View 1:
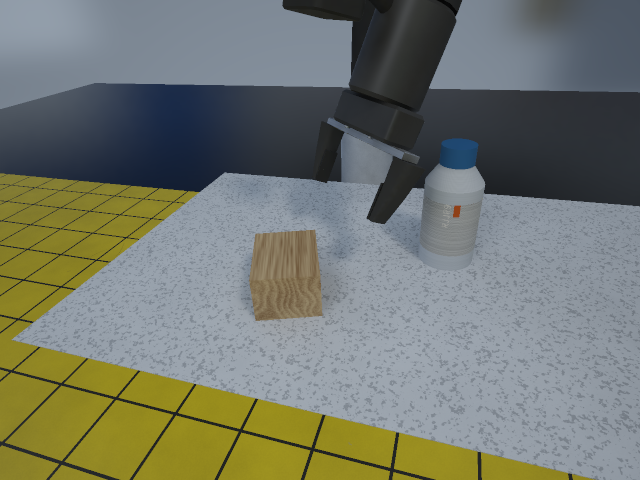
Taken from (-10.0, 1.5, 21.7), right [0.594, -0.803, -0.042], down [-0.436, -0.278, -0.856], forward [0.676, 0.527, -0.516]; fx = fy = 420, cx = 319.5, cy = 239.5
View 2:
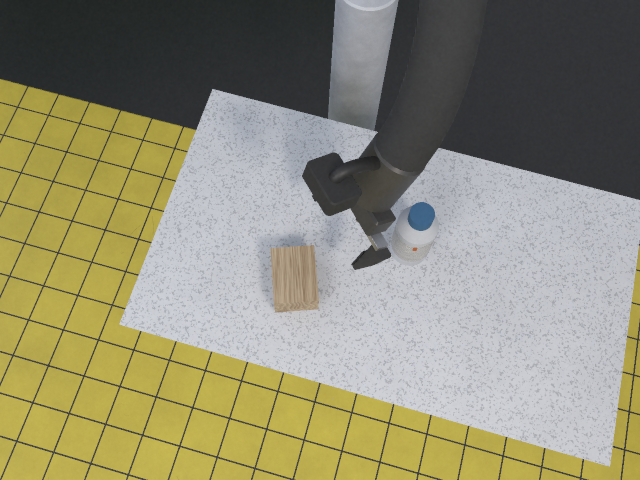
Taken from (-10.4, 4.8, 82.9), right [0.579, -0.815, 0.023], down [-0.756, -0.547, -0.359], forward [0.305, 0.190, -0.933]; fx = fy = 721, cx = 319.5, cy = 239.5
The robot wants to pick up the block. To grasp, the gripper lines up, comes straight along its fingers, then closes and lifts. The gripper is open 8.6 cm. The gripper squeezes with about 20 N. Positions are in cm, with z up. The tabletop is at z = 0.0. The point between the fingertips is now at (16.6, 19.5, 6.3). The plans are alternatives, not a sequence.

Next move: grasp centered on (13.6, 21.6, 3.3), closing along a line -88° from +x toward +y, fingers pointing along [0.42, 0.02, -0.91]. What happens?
It slips out as the fingers close.

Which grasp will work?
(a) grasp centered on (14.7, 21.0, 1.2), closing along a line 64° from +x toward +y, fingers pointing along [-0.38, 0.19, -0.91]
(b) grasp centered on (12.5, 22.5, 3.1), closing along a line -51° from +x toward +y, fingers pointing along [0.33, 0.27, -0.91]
(b)

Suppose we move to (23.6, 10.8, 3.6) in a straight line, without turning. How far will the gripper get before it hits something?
About 3.4 cm

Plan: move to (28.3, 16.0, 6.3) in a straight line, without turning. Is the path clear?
No
